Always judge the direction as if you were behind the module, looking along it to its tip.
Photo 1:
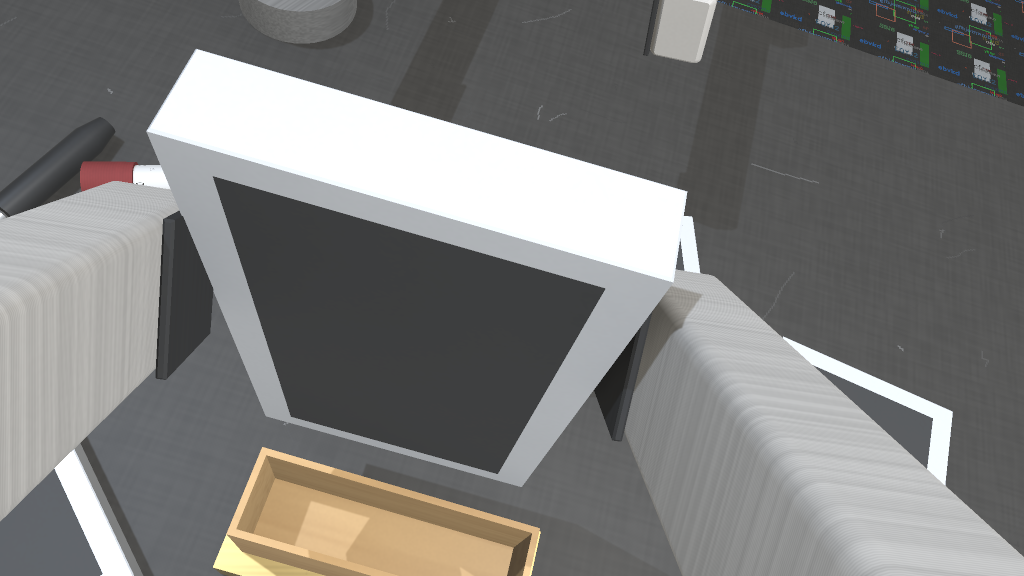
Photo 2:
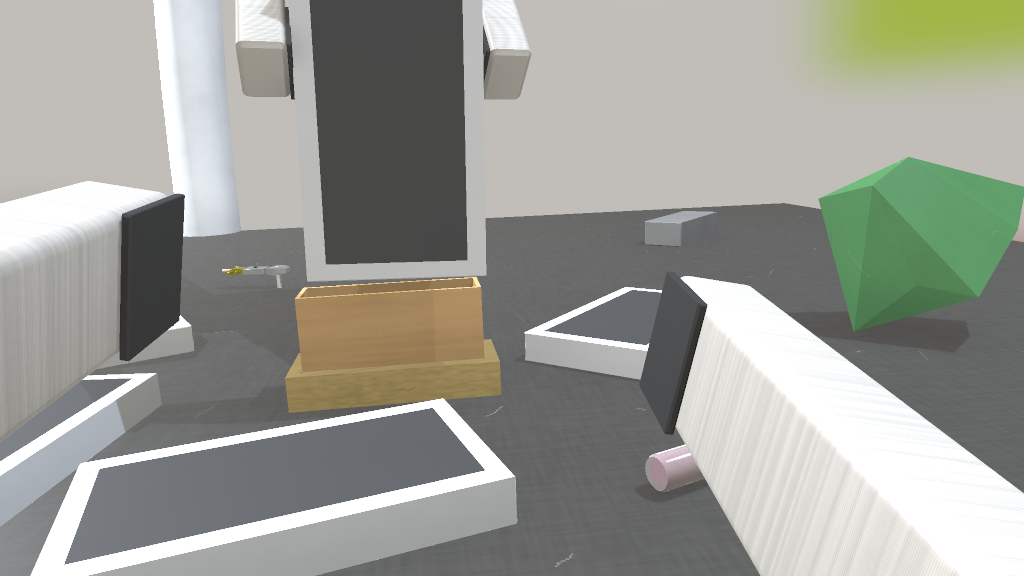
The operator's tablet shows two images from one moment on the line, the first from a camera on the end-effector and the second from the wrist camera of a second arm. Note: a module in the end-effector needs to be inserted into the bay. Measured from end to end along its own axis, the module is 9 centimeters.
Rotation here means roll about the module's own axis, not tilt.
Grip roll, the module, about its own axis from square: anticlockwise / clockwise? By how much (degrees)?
8 degrees clockwise

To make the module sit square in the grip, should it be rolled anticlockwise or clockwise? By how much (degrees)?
8 degrees anticlockwise
